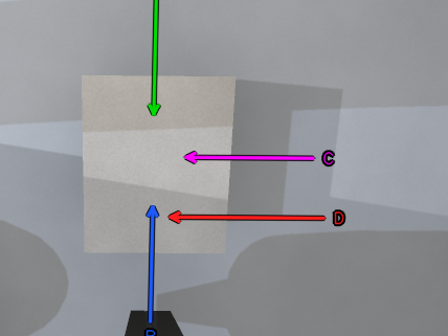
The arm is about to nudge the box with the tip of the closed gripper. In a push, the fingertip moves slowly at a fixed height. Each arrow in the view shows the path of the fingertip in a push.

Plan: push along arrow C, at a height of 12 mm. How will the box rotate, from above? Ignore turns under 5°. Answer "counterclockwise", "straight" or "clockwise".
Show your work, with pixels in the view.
The push goes from [313, 158] to [186, 157].
In the view, it goes mostly left.
The center of mass is at [153, 159].
The push's line passes through the center of mass.
Pushing left, through the center of mass, slides it with almost no turn.
Answer: straight
